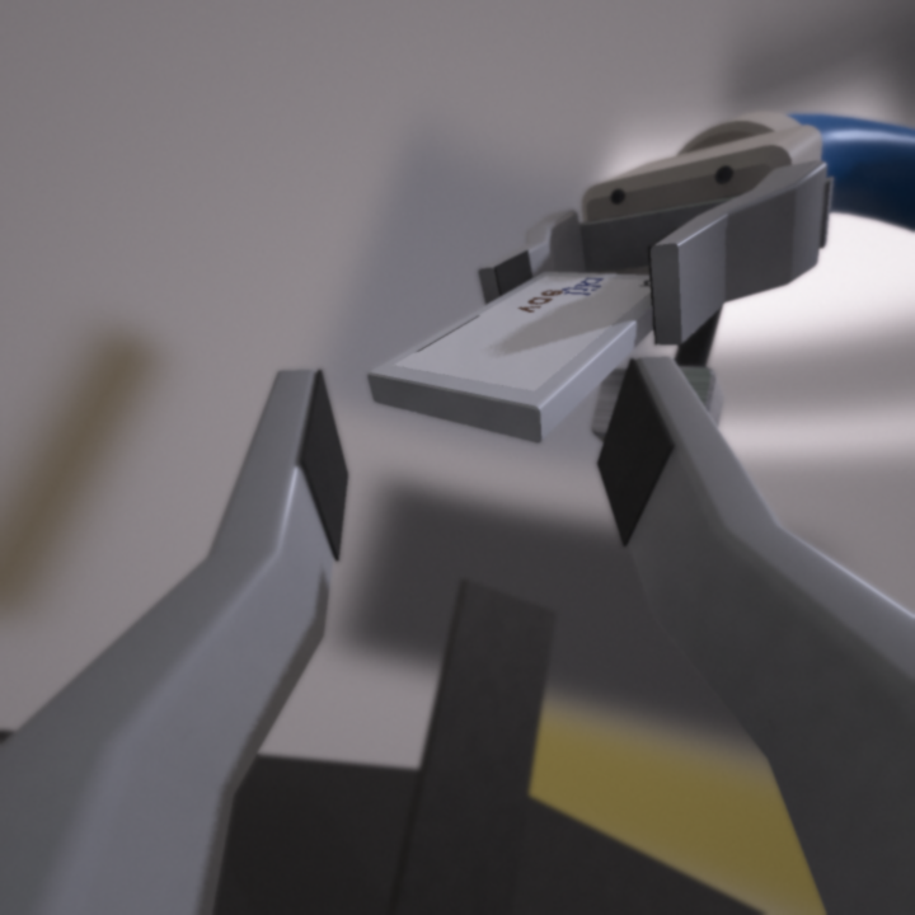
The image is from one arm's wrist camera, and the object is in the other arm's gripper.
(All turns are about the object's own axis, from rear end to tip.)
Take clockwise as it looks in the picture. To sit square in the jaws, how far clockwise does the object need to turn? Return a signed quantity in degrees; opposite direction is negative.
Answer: -8
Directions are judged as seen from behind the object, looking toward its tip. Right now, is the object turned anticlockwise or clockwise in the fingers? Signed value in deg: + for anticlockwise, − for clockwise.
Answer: +8
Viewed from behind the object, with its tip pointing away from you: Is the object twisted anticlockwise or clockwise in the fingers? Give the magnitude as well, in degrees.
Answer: 8 deg anticlockwise
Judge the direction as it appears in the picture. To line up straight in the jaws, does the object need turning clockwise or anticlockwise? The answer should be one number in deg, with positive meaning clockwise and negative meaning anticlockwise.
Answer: -8
